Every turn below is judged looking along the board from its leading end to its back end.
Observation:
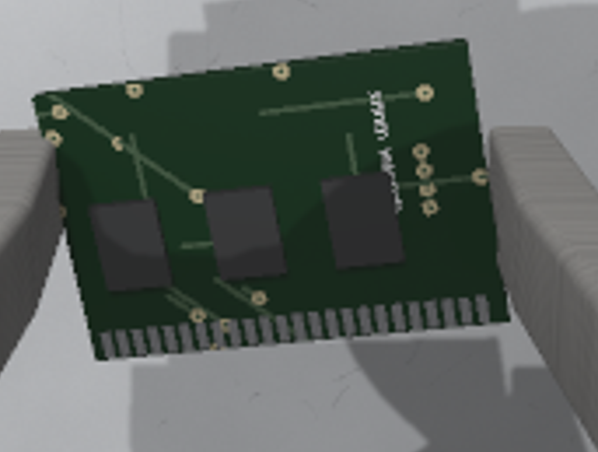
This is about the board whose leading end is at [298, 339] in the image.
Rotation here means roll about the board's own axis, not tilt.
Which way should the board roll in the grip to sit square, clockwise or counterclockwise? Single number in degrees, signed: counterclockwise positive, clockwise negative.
-7
